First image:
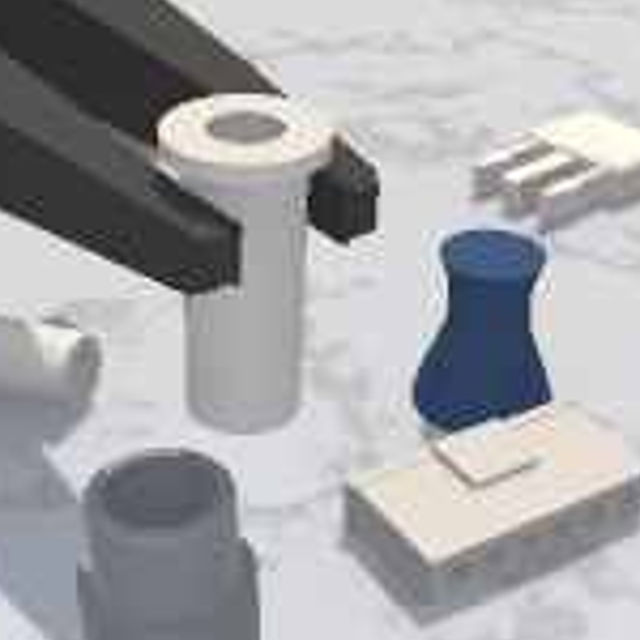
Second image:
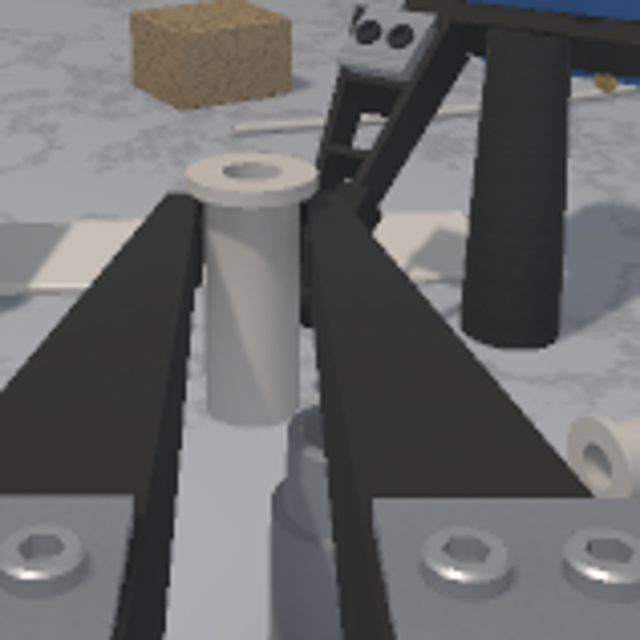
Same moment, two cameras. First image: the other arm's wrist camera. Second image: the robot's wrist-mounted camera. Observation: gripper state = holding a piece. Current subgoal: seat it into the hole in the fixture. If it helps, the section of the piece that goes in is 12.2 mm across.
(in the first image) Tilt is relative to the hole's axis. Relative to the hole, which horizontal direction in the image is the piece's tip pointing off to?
Left

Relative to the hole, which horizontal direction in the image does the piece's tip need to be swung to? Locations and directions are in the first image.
Right

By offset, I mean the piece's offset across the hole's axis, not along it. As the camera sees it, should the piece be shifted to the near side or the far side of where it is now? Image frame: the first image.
the near side

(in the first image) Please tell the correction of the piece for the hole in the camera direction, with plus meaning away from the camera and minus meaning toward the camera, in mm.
-8.7 mm

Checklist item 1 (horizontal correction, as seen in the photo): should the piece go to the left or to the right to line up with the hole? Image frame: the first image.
Left
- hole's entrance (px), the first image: (159, 491)
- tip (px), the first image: (243, 400)
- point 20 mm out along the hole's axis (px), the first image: (144, 326)
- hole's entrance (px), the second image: (347, 430)
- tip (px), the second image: (252, 405)
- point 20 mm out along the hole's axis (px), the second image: (352, 292)
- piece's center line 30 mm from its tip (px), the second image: (251, 185)
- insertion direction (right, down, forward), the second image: [-0.01, 0.96, 0.27]
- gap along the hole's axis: 4.7 mm
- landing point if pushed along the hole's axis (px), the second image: (252, 437)
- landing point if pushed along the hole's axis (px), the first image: (244, 436)

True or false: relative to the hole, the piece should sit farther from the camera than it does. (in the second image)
True

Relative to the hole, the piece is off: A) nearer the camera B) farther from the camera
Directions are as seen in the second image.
A
